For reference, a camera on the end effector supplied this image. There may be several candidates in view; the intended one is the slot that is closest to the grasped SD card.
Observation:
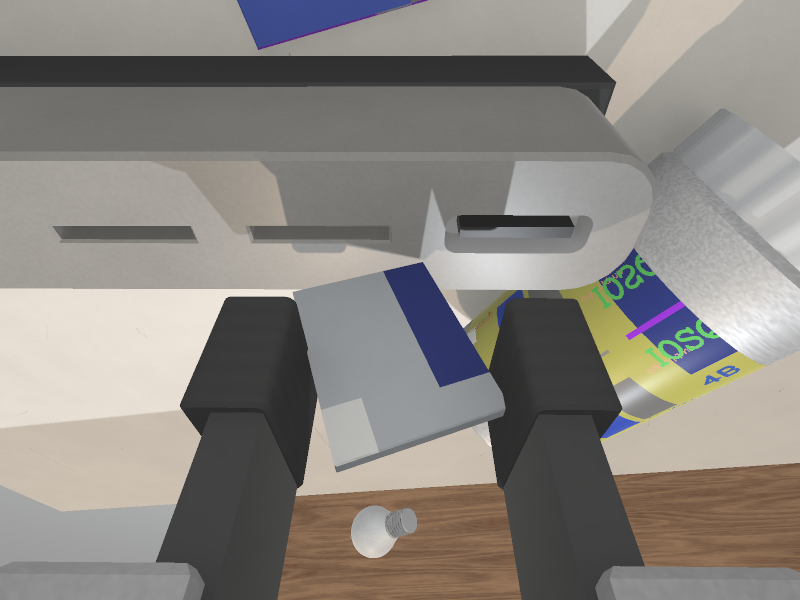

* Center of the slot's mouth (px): [319, 234]
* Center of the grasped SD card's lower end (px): [360, 279]
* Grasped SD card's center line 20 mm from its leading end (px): [396, 366]
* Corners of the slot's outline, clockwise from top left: [248, 227], [388, 228], [389, 241], [253, 241]
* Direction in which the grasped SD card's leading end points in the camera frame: [-0.33, -0.67, 0.66]
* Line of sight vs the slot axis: 37.9°
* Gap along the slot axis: 5.7 mm
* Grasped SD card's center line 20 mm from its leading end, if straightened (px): [350, 372]
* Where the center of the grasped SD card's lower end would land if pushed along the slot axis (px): [362, 259]
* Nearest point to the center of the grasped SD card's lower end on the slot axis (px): [315, 254]

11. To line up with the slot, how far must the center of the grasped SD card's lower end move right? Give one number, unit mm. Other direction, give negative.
-8.4

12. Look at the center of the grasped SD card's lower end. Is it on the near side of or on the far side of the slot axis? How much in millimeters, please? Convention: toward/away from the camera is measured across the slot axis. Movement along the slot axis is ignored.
Far side, 4.0 mm

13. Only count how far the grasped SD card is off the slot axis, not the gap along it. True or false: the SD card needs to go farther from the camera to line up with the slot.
False

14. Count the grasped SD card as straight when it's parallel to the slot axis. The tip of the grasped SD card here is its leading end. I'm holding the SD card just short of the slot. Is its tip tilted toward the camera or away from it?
Away from the camera.

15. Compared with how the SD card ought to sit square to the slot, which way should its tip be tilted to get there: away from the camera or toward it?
Toward it

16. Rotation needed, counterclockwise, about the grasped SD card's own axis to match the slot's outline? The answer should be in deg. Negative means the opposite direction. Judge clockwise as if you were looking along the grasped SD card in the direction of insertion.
+0.2

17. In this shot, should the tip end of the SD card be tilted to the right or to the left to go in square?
It should be tilted to the right.
